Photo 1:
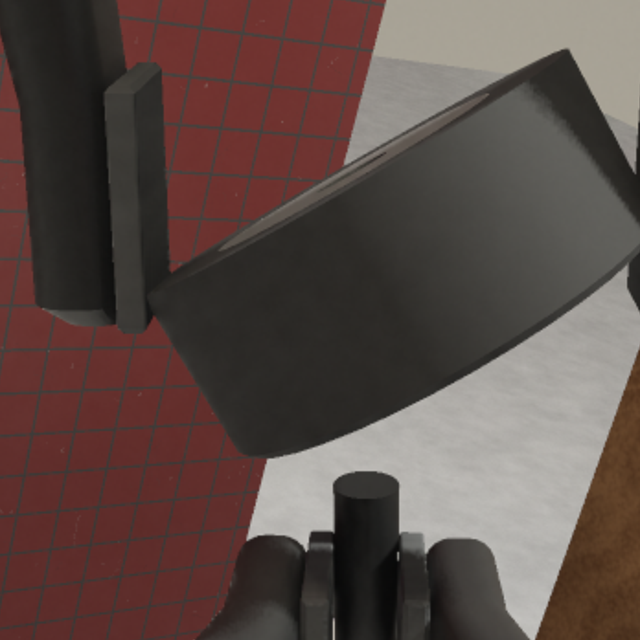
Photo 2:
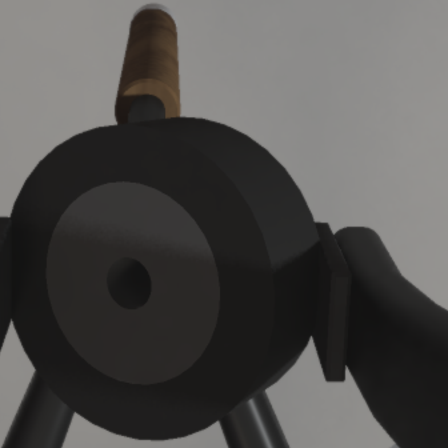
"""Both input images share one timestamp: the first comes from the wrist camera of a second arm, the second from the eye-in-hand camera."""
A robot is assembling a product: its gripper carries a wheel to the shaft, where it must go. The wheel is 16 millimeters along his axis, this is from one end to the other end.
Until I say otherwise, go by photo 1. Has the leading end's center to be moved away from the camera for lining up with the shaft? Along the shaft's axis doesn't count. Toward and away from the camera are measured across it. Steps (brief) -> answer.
Photo 1: leading end at (445, 336), shaft at (366, 484)
Photo 2: leading end at (189, 261), shaft at (144, 153)
Let g be the gap along the axis, d the offset away from photo 1's camera, and s the offset to the right in photo 1
s ≈ 7.1 mm
In photo 1 it looks 13.0 mm out along the axis: 0.9 g + 0.43 d - 0.01 s = 13.0
In photo 2 it looks 14.7 mm out along the axis: 0.28 g - 0.96 d - 0.05 s = 14.7
Solving: g = 19.3 mm, d = -10.0 mm
Answer: Yes
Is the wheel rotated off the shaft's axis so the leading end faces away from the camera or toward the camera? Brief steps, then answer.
If it were straight, the wheel would be seen about 71° from end-on
It's seen about 80° from end-on
Its tail end leans 80 - 71 = 9° away from the camera, so its leading end points toward the camera
Answer: Toward
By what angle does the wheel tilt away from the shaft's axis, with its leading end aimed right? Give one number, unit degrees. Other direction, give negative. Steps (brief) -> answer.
Leading end at (445, 336)
10 mm back along its center line: (388, 236)
If it were straight, that would be at (448, 224)
The difference has a component of 59.5 px left
At about 11.77 px/mm, that's 59.5 / 11.77 = 5.1 mm
Its tail end leans asin(5.1 / 10) = 31° that way, so its leading end points right
Answer: 31
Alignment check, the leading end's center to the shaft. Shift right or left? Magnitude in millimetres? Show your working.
Leading end at (445, 336), shaft at (366, 484)
Gap along the axis ≈ 19.2 mm
Pushed straight on, it lands at (440, 532)
Its miss has a component of 74.6 px right
Scale that way ≈ 10.52 px/mm
Offset = 74.6 / 10.52 = 7.1 mm
Answer: Left, 7.1 mm
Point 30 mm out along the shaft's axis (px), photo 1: (367, 185)
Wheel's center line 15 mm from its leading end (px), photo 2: (134, 281)
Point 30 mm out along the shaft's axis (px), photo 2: (139, 218)
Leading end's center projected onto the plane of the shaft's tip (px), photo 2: (187, 215)
